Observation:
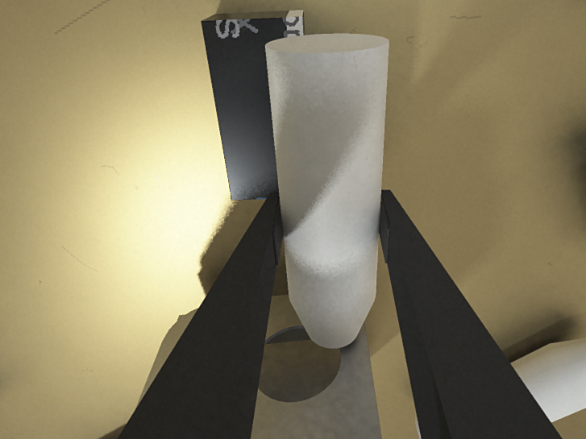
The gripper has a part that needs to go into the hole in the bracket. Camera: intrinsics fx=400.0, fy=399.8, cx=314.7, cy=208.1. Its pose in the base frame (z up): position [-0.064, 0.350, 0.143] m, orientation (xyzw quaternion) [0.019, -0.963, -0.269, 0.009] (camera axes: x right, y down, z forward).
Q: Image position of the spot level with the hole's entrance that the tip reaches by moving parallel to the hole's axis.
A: [333, 331]

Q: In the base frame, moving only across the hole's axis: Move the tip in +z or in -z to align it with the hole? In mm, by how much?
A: 11 mm +z

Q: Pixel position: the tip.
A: [332, 327]

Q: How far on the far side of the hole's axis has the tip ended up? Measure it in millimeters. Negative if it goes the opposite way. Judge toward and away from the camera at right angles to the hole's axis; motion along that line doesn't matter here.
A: +9

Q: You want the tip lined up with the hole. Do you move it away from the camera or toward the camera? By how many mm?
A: 9 mm toward

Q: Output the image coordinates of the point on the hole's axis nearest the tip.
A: [295, 356]

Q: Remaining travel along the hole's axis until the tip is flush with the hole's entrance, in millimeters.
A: 2 mm

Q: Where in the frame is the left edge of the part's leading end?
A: [307, 331]

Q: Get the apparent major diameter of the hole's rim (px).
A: 91

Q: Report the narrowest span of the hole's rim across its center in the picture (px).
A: 74

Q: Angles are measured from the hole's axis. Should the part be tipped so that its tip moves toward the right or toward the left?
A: Its tip should move toward the right.

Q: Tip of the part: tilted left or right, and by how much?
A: Left by 6.0°

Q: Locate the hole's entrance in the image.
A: [296, 360]

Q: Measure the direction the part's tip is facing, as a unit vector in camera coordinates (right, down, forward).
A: [0.04, 0.86, 0.51]

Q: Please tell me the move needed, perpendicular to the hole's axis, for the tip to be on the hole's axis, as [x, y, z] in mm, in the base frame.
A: [13.9, 2.6, 11.3]

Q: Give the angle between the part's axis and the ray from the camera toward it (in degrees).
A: 42.8

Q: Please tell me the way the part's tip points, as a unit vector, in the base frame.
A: [-0.08, 1.00, 0.01]

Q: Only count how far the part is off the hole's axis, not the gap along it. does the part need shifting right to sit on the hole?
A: no

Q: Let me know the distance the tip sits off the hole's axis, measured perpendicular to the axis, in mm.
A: 18
